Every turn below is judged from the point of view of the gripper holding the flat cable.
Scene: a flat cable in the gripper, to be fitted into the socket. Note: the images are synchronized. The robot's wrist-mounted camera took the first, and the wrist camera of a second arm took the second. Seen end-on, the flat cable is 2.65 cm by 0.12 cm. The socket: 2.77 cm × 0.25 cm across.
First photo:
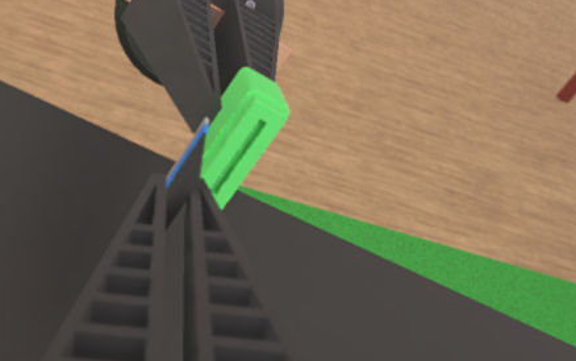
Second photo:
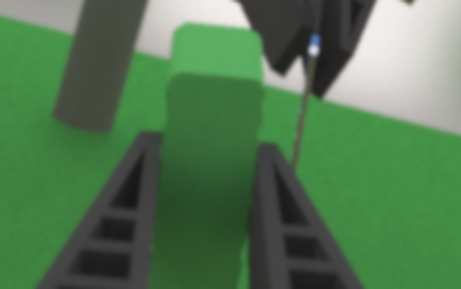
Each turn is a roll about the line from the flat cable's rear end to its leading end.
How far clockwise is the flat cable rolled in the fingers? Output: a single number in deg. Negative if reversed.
24
